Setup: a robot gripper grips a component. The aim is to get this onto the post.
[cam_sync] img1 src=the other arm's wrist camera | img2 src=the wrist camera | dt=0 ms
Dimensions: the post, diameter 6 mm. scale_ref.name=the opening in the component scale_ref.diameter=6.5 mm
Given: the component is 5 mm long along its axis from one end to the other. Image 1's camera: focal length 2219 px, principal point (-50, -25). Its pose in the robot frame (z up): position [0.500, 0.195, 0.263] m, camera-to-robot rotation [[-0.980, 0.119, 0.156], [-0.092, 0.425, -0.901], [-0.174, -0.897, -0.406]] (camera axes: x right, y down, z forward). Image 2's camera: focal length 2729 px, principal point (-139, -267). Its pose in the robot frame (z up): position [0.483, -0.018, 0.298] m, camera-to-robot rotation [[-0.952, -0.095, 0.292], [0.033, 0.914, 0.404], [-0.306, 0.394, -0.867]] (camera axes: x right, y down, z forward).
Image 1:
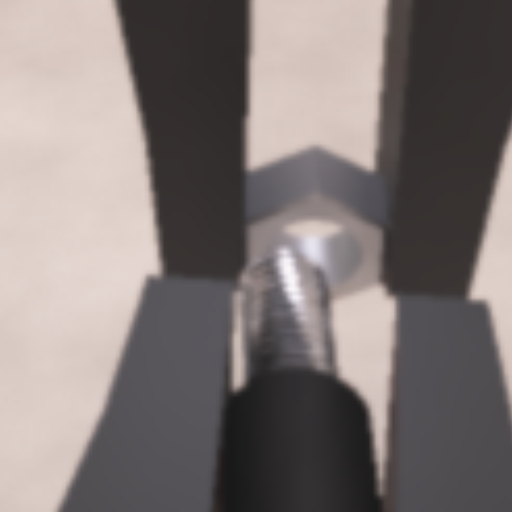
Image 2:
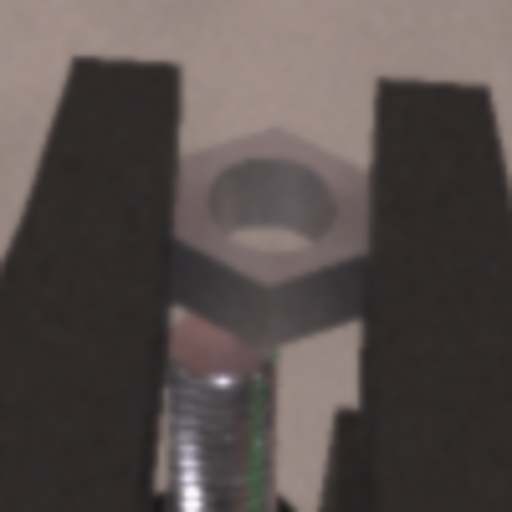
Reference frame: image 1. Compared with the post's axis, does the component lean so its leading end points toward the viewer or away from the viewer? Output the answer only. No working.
away
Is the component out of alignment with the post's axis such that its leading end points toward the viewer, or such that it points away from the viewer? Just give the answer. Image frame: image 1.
away
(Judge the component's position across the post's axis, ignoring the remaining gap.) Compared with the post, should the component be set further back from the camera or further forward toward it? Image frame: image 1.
Further forward
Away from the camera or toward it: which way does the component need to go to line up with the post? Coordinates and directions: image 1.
toward
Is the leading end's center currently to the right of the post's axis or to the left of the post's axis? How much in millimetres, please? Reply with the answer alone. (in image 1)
2 mm right
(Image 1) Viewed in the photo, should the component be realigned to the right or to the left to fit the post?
Left
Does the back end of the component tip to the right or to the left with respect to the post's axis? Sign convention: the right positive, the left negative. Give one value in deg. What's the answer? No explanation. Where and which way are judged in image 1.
+3
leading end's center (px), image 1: (314, 255)
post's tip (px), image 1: (283, 283)
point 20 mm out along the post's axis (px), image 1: (269, 114)
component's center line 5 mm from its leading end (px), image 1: (312, 205)
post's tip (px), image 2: (221, 342)
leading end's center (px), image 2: (267, 273)
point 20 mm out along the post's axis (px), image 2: (222, 26)
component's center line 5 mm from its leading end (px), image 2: (271, 205)
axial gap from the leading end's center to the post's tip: 4 mm
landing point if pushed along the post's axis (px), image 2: (267, 334)
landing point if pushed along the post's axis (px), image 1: (318, 293)
